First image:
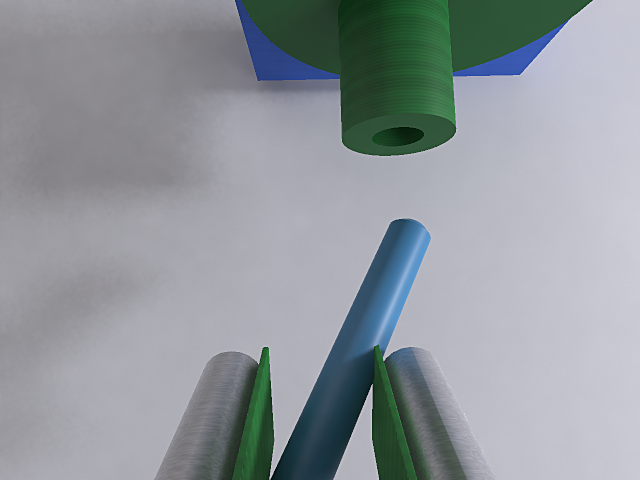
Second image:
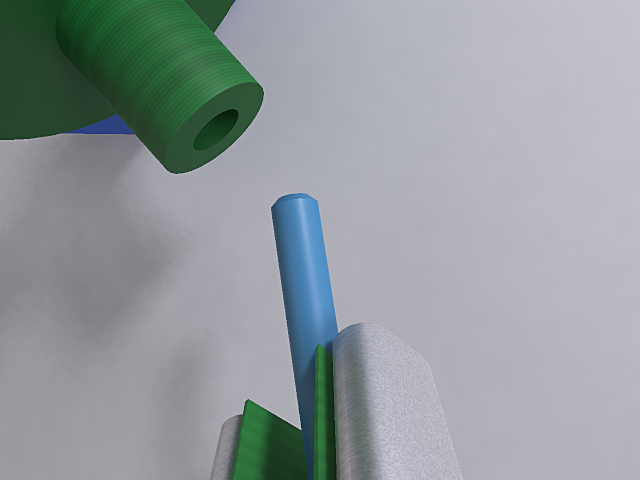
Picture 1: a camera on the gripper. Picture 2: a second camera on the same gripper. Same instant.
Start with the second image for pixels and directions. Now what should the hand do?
Tilt the grasped item's rear end 33° right and 10° away from the camera, pivoting on its tip. Move the grasped item 2.3 mm left. Then slide it straight in.

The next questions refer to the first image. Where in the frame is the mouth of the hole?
(397, 137)

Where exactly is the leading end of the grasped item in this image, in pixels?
(412, 227)

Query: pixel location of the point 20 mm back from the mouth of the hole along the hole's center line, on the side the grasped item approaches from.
(402, 232)

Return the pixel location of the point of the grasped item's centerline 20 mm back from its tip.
(375, 312)

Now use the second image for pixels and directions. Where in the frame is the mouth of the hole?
(216, 130)

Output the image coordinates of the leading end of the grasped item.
(293, 198)

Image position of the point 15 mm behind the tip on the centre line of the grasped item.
(305, 278)

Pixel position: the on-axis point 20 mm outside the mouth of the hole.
(288, 210)

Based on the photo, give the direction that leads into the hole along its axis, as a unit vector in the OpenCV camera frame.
[-0.67, -0.74, 0.02]

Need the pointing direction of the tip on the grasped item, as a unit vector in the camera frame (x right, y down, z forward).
[-0.15, -0.98, 0.15]

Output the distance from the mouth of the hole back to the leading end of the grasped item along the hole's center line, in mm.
19.0

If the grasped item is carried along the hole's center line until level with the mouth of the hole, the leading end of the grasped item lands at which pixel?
(225, 122)

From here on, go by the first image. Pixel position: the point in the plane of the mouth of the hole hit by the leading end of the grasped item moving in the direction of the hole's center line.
(407, 138)

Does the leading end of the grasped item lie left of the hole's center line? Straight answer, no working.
no
